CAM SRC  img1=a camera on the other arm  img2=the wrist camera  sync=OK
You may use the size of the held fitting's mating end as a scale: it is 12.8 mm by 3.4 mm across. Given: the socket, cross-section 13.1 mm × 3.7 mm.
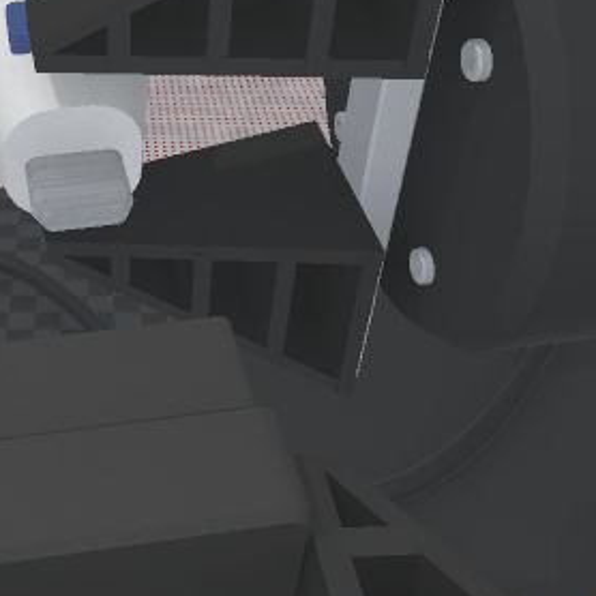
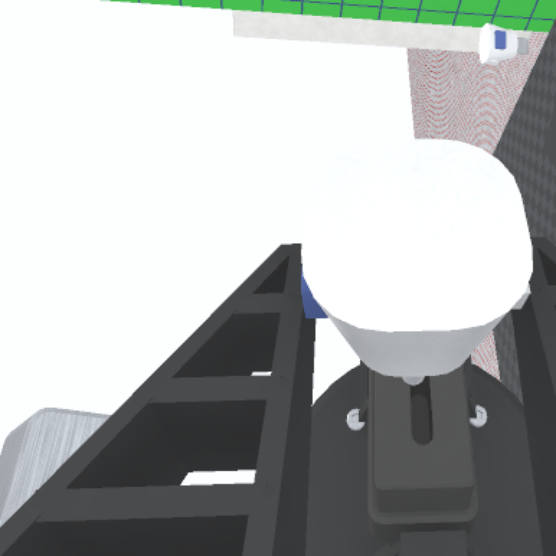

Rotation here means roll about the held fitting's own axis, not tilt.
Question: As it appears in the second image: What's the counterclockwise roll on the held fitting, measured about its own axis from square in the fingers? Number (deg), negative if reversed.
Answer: 0
